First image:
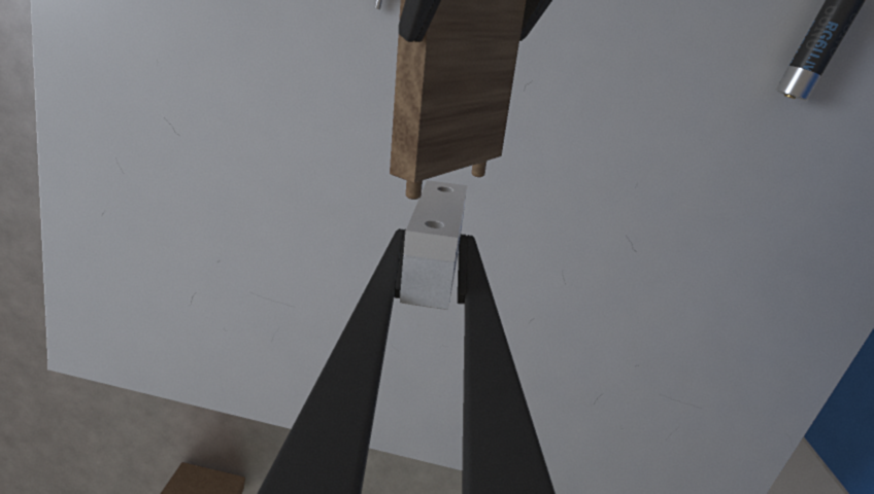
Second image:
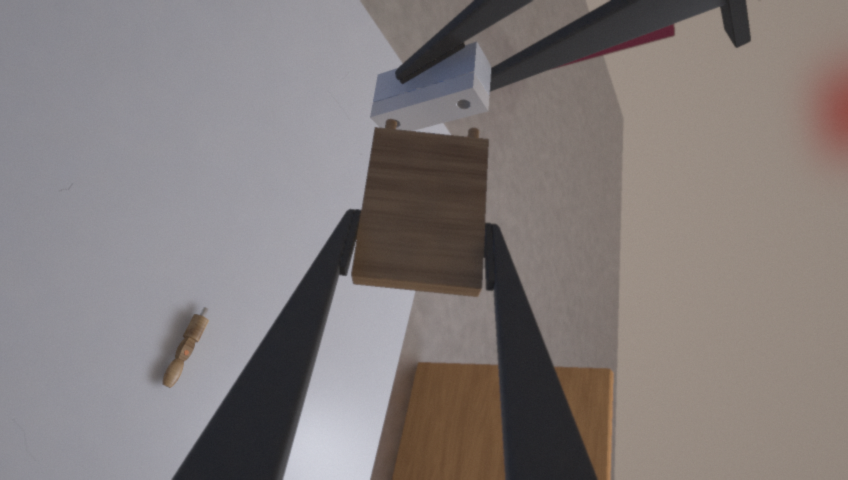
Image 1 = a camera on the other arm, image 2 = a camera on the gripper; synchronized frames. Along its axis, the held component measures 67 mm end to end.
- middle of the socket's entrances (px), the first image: [440, 205]
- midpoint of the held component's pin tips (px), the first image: [447, 185]
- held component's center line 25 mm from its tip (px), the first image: [457, 102]
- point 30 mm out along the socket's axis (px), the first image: [450, 110]
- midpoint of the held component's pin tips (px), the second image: [432, 125]
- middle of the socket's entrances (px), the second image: [427, 114]
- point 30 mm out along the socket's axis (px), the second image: [419, 177]
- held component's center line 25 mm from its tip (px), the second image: [427, 179]
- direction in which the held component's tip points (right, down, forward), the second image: [0.09, -0.90, 0.43]
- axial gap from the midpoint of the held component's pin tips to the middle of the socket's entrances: 8.2 mm
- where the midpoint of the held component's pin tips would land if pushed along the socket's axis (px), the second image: [434, 109]
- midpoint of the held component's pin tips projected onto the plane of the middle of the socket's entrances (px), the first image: [444, 210]
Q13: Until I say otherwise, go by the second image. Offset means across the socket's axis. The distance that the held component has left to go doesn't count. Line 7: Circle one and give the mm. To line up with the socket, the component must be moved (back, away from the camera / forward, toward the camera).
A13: Back, away from the camera, 3.9 mm
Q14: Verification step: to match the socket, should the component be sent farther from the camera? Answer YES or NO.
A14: YES
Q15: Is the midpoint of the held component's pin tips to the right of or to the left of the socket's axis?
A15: right
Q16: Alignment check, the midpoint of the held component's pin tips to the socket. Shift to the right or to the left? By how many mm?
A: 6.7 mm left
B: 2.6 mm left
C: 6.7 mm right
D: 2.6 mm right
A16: B
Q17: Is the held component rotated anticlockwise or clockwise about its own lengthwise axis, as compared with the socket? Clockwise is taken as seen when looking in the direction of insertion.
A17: clockwise
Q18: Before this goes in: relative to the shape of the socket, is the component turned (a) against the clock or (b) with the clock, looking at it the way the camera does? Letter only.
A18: b
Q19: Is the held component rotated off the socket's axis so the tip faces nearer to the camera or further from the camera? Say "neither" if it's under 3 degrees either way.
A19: neither
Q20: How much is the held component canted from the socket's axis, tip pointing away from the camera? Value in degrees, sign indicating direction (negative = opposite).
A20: 0
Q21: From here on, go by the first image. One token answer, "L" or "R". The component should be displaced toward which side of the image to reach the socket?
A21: L
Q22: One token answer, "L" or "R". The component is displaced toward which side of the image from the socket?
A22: R
